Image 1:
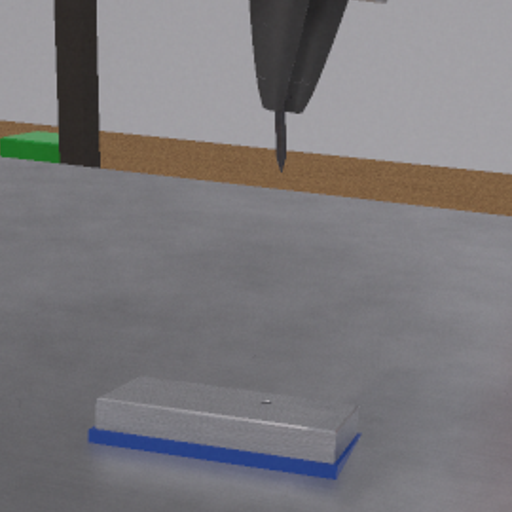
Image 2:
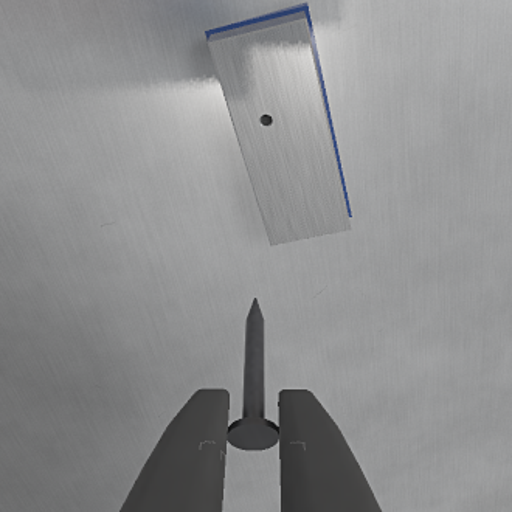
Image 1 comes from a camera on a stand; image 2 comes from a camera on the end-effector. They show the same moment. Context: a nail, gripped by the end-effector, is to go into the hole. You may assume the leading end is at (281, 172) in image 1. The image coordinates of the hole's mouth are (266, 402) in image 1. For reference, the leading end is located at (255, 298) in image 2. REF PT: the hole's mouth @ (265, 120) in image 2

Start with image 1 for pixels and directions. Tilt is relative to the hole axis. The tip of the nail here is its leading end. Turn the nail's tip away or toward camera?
away
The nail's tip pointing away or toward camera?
toward
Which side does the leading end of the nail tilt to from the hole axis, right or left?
Right
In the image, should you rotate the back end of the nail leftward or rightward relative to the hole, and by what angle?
Rightward, 4.7°
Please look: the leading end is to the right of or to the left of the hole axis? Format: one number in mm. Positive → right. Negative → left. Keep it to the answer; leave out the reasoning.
0.1
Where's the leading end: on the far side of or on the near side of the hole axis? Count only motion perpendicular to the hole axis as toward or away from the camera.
Far side
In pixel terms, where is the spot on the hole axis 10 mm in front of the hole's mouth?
(268, 375)
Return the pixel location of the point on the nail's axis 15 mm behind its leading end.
(280, 129)
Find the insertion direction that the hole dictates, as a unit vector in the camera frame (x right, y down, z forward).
[-0.08, 0.99, 0.14]
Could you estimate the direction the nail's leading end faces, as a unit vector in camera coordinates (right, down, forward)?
[0.00, 0.99, 0.11]
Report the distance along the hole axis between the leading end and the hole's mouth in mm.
82.2 mm
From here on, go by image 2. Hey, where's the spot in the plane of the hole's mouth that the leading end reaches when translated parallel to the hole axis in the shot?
(259, 124)
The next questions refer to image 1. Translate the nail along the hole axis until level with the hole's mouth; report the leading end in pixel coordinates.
(266, 400)
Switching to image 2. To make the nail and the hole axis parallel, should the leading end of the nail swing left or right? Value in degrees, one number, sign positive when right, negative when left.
0.2
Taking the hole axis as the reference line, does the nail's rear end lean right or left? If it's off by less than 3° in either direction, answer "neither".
neither
